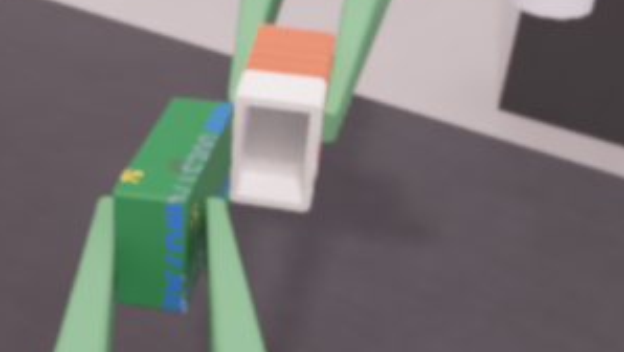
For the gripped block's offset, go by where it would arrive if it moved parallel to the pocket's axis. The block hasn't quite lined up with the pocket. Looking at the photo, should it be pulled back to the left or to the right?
It should be pulled back to the right.
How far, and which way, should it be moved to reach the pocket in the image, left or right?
10.5 mm right
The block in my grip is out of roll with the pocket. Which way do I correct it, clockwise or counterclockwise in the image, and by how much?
Clockwise, by 2.6°.
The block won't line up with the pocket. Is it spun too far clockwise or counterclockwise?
It's spun 2.6° too far counterclockwise.
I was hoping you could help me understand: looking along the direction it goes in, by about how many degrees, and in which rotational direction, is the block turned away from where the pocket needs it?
2.6° counterclockwise
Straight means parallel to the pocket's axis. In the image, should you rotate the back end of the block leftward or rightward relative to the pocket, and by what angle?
Rightward, 2.9°
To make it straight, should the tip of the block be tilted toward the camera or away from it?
The tip should be tilted 10.1° toward the camera.
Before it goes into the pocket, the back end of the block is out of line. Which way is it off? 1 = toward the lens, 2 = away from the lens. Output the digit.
1
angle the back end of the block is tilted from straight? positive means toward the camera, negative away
+10.1°
